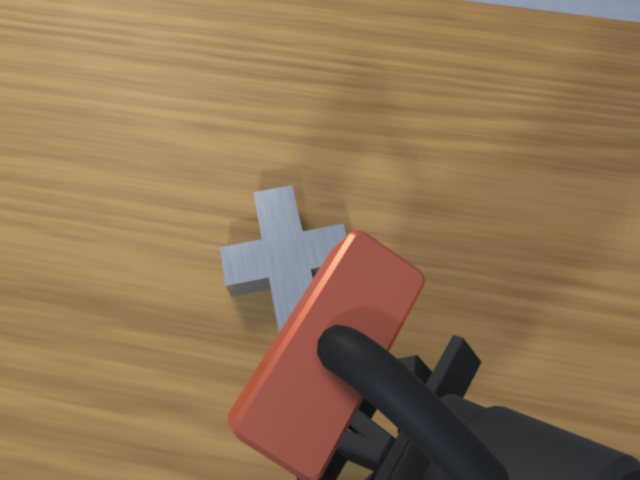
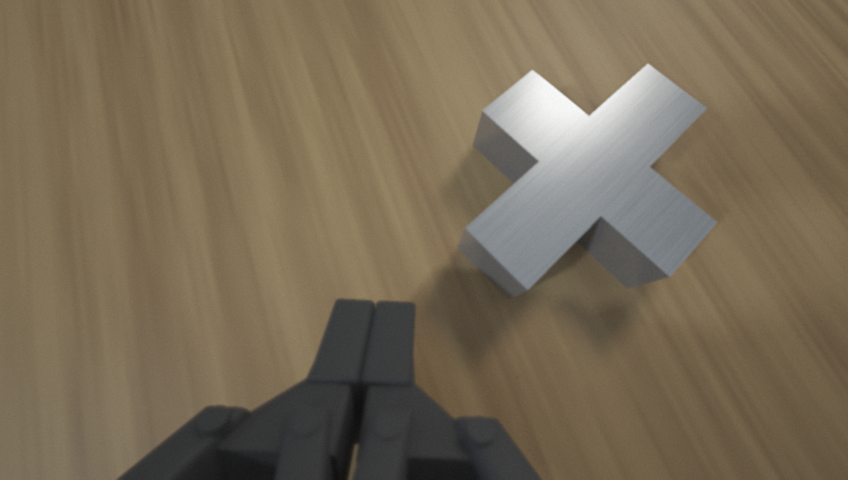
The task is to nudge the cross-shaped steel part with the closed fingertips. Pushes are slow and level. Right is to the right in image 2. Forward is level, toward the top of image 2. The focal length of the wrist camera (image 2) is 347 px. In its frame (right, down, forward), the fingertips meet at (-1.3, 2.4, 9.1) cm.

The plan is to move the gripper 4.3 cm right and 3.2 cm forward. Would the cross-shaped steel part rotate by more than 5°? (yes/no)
no

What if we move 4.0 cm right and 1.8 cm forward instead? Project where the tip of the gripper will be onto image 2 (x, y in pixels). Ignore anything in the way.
(522, 267)
